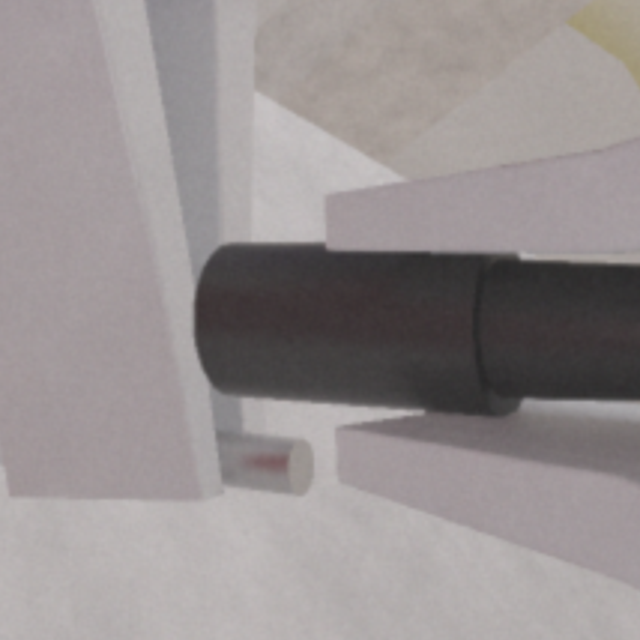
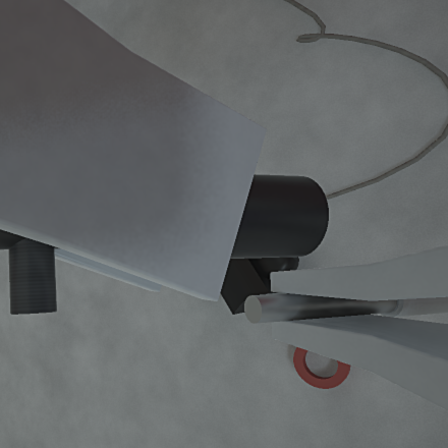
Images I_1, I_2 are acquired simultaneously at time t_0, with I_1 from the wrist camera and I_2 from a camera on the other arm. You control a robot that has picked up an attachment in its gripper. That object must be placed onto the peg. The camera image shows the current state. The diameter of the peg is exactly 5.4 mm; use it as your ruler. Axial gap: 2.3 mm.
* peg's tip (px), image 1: (301, 467)
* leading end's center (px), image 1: (230, 319)
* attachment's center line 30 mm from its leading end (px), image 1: (632, 332)
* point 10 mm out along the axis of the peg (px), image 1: (408, 479)
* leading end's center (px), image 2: (298, 216)
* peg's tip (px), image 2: (252, 309)
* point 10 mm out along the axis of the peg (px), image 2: (207, 312)
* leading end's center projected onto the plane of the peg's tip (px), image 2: (310, 216)
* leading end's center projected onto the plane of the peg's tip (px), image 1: (205, 318)
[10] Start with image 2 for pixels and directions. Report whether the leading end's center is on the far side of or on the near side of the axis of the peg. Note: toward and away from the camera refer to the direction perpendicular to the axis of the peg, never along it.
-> near side
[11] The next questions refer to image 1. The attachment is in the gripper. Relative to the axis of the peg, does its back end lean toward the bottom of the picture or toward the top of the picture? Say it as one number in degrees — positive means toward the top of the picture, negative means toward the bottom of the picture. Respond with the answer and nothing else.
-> 0
